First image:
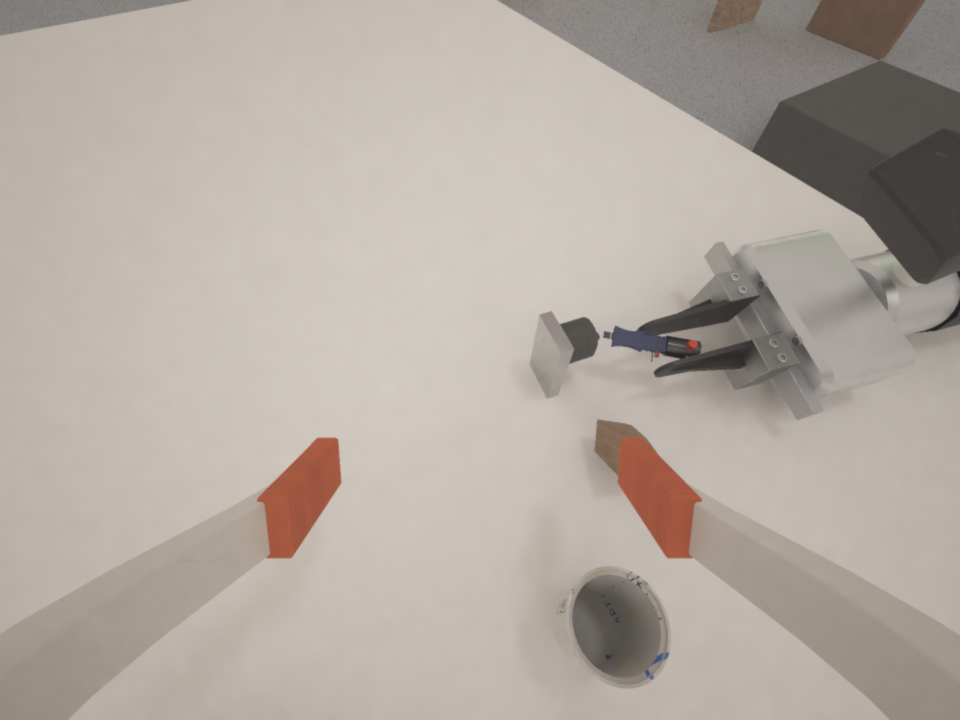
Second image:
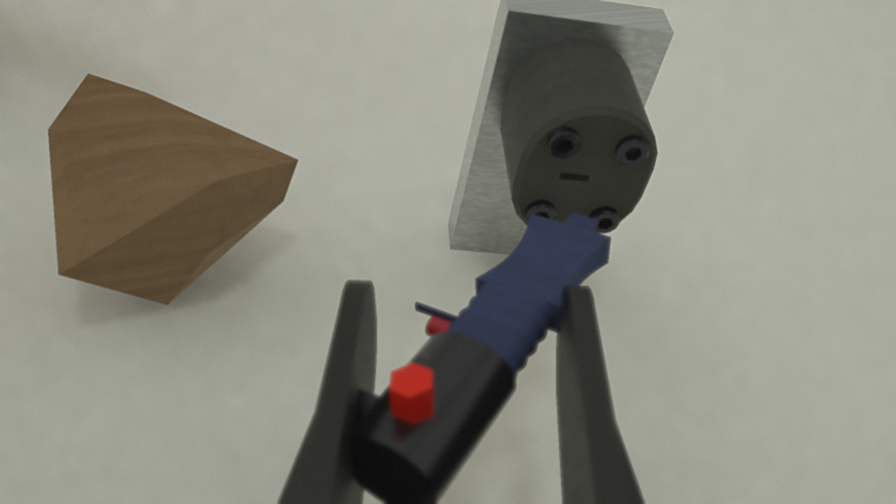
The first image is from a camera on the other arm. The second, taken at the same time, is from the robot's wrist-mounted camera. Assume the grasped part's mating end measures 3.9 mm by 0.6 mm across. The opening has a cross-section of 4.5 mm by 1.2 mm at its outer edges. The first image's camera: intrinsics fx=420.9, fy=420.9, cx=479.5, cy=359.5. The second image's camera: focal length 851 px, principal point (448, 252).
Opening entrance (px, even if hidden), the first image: (589, 338)
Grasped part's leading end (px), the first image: (603, 334)
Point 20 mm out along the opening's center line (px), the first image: (623, 328)
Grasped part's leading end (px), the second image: (584, 218)
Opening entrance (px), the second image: (574, 178)
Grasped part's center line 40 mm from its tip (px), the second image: (428, 420)
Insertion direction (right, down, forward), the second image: [-0.05, -0.70, 0.71]
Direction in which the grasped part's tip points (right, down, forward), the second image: [0.50, -0.53, 0.69]
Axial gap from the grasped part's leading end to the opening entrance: 8.2 mm
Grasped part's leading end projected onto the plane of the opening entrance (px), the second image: (574, 178)
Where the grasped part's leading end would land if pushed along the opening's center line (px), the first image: (589, 338)
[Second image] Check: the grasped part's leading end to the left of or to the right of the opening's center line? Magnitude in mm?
0.0 mm
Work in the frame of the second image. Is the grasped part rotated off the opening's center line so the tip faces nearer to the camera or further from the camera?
Further
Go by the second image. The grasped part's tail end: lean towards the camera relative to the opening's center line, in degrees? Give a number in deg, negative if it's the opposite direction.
17
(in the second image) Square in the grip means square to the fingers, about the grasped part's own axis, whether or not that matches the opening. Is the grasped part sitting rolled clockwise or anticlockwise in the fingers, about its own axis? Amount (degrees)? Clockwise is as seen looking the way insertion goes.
Anticlockwise, 2°
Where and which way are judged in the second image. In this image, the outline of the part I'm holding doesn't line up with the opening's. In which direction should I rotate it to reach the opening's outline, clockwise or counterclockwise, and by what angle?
Clockwise, 13°.
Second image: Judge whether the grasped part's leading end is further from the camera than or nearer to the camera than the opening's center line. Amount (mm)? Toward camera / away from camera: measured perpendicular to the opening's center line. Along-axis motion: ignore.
0.0 mm
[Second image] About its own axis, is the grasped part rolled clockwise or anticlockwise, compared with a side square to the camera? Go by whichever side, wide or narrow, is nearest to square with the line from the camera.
Anticlockwise
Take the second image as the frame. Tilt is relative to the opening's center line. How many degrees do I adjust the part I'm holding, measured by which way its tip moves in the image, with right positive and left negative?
-29°
